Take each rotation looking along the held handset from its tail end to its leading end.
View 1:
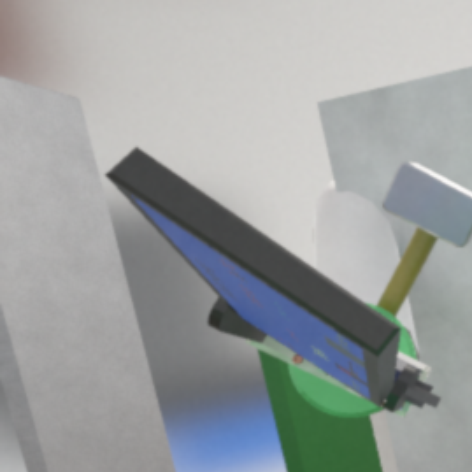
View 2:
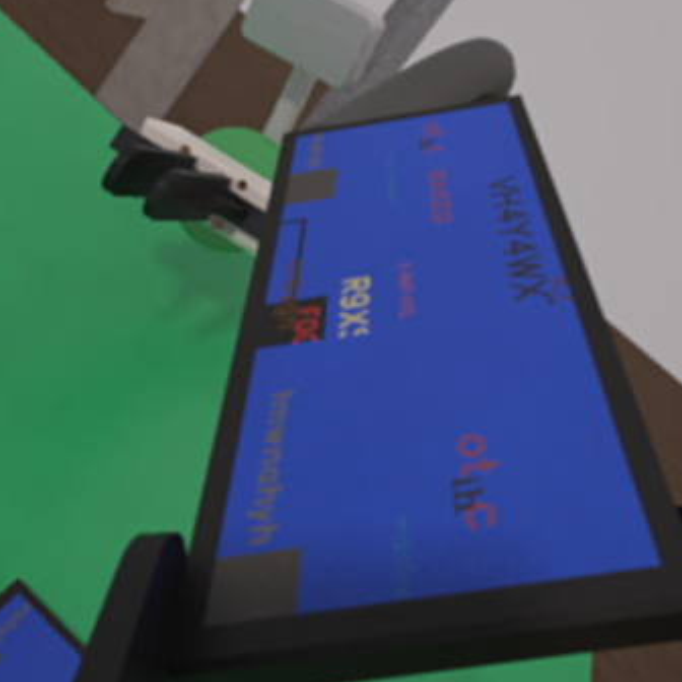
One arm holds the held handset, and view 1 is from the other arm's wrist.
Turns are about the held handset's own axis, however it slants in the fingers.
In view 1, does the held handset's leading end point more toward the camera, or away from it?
Toward
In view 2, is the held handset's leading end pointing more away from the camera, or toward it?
Away
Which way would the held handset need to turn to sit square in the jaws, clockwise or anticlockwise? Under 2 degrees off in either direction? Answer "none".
Clockwise
